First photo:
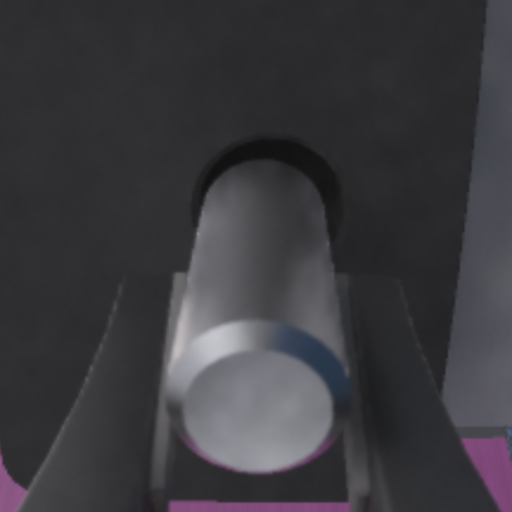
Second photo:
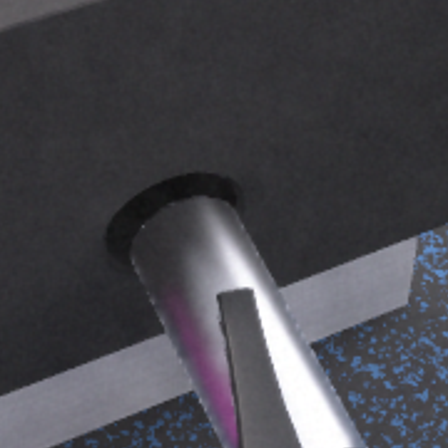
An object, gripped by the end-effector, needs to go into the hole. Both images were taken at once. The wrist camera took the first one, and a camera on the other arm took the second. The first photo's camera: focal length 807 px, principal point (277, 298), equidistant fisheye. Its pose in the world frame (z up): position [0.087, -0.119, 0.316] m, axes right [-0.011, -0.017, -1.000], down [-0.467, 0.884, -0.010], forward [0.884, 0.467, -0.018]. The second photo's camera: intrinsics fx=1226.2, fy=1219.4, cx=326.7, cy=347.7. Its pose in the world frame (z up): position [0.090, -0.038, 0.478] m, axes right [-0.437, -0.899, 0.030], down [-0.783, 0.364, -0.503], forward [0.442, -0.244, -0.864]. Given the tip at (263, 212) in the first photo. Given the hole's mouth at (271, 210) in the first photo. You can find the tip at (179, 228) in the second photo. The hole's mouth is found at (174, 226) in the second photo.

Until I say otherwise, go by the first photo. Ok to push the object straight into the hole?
Yes. It's lined up and straight, so slide it straight in.
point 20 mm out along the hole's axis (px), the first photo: (272, 266)
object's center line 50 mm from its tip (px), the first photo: (257, 400)
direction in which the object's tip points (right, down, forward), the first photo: [0.00, -0.47, 0.88]
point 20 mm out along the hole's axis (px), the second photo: (223, 320)
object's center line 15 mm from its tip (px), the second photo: (216, 298)
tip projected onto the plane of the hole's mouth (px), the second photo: (175, 221)
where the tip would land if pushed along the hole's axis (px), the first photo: (263, 208)
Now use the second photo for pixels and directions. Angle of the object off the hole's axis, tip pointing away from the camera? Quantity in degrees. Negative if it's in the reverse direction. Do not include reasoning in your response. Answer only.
0
